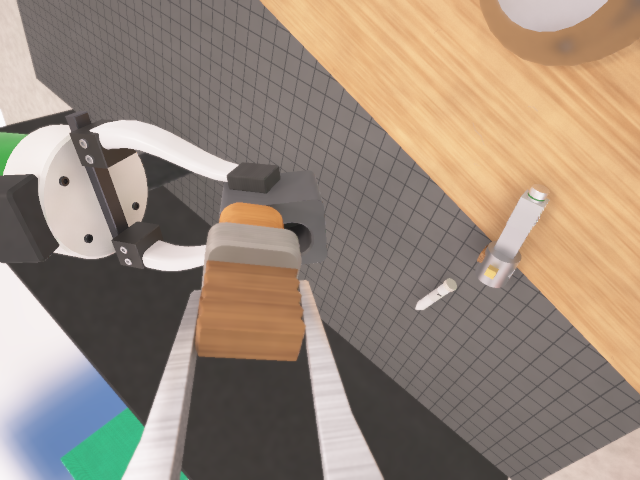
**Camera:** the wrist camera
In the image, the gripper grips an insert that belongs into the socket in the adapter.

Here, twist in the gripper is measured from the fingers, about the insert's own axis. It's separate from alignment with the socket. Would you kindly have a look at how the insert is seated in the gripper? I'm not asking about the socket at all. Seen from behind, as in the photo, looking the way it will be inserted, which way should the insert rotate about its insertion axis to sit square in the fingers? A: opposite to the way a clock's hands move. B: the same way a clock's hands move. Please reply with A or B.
A

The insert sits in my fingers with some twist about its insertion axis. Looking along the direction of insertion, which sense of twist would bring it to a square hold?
Counterclockwise

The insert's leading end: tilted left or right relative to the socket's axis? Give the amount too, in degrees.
Left, 0.1°

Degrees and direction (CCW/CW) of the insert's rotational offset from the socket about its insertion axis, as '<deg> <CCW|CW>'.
16.0 CW

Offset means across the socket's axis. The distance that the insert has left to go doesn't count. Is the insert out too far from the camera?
No

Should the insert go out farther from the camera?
Yes

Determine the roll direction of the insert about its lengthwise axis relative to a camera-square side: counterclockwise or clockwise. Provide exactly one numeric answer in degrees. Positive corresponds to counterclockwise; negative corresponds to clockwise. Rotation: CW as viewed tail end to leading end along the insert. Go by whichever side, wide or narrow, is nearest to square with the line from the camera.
-7.1
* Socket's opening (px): [281, 241]
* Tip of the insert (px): [251, 220]
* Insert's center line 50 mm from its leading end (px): [251, 301]
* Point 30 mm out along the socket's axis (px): [286, 283]
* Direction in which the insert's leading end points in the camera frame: [-0.13, -0.54, 0.83]
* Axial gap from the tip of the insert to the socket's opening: 7 mm
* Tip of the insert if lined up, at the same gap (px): [282, 250]
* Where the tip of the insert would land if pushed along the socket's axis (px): [251, 212]
